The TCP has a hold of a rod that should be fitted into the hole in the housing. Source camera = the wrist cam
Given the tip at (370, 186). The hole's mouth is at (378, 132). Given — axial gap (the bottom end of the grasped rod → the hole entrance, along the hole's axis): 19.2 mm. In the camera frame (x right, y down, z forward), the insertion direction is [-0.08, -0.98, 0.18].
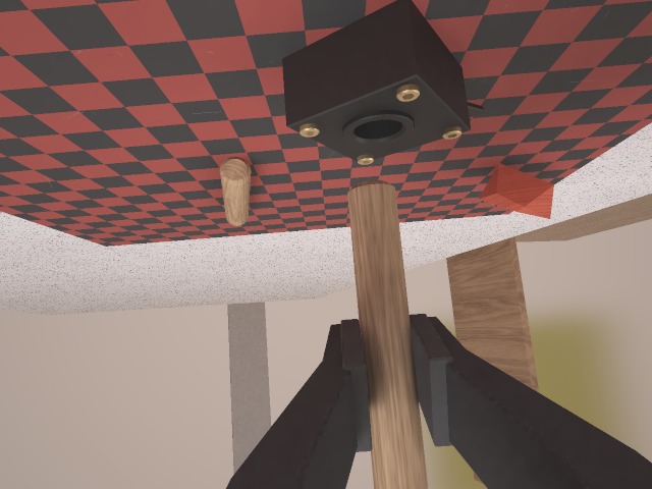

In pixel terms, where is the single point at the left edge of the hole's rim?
(354, 135)

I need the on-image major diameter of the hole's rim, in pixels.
49

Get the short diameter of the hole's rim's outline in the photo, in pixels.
20

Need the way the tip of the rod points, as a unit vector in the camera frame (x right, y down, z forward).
[-0.08, -0.98, 0.18]

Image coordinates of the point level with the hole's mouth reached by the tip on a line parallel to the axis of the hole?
(365, 133)

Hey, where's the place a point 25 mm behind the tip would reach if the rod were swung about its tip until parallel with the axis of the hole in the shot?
(377, 258)
